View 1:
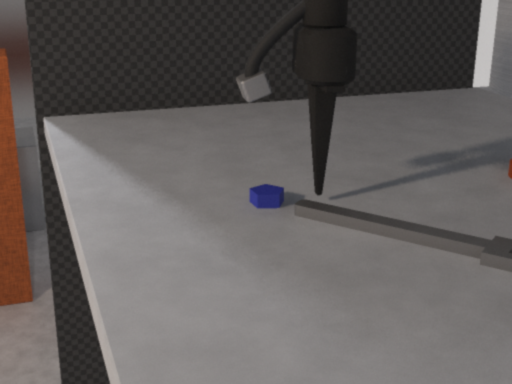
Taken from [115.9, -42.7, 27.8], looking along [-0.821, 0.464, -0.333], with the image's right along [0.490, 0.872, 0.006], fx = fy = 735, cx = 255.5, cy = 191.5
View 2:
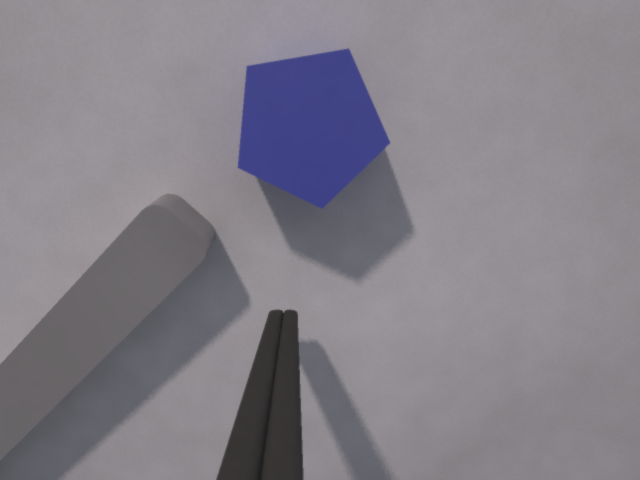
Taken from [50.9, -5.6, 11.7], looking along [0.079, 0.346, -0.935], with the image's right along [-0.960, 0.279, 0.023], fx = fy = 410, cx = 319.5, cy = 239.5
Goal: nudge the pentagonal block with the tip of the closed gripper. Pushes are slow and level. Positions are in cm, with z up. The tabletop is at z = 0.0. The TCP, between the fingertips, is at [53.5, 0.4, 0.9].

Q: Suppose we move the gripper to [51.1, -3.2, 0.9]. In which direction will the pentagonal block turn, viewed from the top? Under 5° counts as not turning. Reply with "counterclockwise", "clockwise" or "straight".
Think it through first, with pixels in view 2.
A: The push goes from [283, 316] to [327, 180].
In view 2, it goes mostly up.
The center of mass is at [309, 126].
The push's line passes right of the center of mass.
Pushing up, right of the center of mass, turns it counterclockwise.
Answer: counterclockwise

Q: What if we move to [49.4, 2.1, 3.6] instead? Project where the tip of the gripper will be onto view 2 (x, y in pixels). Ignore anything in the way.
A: [458, 388]
